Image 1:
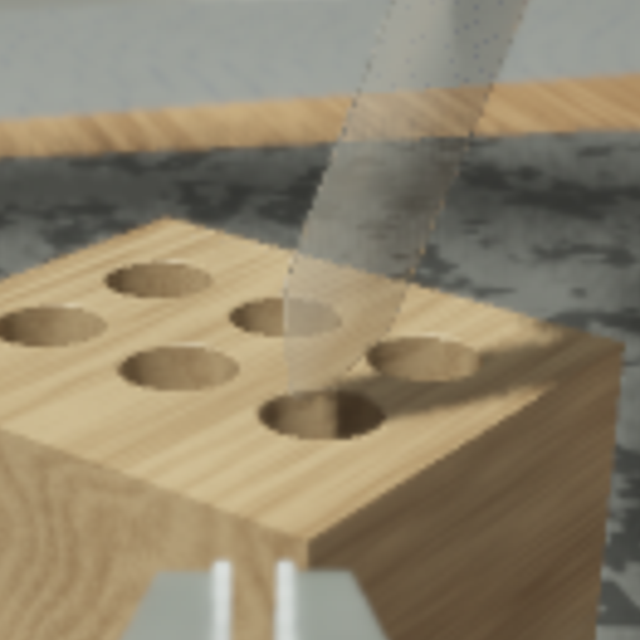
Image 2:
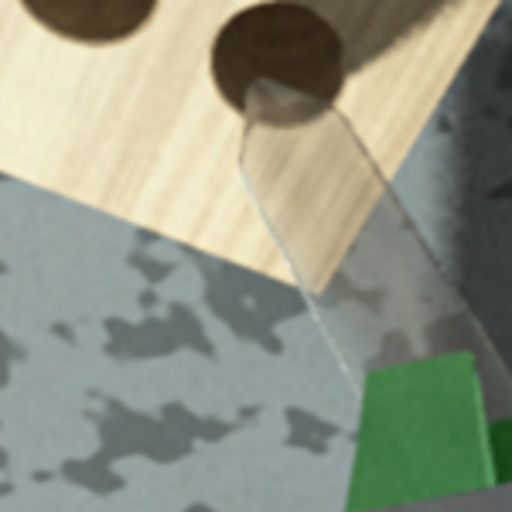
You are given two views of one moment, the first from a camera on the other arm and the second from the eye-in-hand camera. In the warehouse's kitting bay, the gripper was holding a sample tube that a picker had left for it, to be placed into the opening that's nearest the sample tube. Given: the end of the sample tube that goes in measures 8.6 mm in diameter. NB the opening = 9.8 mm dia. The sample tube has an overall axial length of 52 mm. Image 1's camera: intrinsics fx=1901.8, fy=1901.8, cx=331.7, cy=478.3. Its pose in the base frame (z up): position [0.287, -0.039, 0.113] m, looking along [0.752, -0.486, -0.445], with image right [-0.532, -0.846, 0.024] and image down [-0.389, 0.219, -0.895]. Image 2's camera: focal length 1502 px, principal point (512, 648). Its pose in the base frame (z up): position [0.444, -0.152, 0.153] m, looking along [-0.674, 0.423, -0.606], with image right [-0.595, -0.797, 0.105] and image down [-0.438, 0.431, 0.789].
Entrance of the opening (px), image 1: (321, 412)
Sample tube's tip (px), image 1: (302, 394)
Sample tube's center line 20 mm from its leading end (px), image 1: (395, 161)
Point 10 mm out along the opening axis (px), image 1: (324, 289)
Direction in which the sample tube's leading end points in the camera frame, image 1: [-0.34, 0.80, 0.49]
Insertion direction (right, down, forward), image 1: [-0.02, 0.89, 0.45]
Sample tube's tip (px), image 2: (261, 92)
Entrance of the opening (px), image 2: (279, 66)
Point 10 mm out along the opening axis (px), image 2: (281, 147)
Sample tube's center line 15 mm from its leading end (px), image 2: (335, 219)
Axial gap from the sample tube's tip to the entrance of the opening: 1.8 mm
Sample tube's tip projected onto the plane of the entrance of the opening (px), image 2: (261, 78)
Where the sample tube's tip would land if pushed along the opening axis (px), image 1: (301, 415)
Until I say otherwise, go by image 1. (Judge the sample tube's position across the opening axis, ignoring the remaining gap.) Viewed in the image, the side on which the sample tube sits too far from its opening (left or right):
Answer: Left
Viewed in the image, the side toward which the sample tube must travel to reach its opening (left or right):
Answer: Right
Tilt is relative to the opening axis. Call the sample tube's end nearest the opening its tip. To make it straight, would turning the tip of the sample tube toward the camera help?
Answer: Yes
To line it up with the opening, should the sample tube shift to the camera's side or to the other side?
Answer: the other side
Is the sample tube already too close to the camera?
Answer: Yes
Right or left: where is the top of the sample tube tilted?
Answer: right
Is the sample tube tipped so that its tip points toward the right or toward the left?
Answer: Its tip points toward the left.
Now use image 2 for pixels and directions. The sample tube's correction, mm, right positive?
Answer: 1.4 mm
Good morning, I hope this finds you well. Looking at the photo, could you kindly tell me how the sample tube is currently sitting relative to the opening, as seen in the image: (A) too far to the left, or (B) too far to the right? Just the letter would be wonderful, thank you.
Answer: A
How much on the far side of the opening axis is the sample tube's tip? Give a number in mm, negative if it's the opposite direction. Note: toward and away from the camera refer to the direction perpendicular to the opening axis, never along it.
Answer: 1.0
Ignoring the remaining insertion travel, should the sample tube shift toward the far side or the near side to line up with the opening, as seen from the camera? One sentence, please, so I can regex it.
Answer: It should shift toward the near side.
